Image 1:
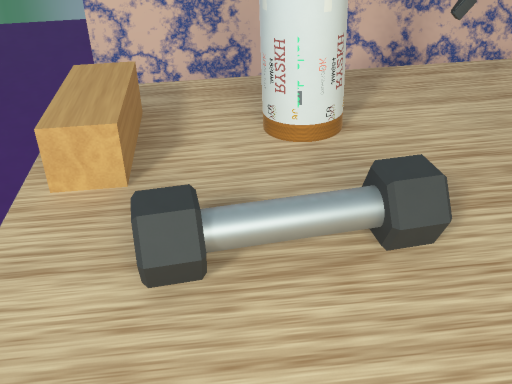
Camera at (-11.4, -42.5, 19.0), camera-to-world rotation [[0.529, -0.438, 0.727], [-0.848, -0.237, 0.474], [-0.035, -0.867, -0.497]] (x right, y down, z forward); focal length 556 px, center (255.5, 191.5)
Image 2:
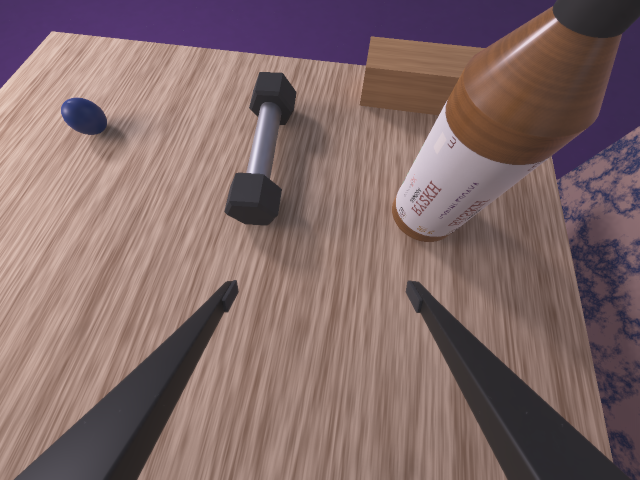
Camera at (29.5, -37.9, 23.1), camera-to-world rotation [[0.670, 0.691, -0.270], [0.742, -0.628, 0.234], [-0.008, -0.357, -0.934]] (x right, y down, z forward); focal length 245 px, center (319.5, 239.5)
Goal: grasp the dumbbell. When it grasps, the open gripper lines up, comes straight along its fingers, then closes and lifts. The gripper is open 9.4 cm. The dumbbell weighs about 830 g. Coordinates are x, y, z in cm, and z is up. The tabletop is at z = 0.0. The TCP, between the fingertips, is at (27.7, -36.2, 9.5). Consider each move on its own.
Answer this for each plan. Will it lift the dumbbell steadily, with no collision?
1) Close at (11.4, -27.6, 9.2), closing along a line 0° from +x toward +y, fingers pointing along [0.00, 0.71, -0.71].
No.
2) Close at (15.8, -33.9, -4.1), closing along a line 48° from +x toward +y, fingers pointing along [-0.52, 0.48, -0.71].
No.
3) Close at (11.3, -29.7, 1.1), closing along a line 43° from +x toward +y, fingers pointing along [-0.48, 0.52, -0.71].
Yes.
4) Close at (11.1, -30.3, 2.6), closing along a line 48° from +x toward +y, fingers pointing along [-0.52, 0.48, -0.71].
Yes.
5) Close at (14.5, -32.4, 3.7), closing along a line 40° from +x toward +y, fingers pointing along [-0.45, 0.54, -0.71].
No.
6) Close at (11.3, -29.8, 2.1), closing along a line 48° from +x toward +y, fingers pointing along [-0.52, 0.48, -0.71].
Yes.
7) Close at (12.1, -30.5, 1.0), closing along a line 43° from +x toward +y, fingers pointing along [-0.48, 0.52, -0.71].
Yes.
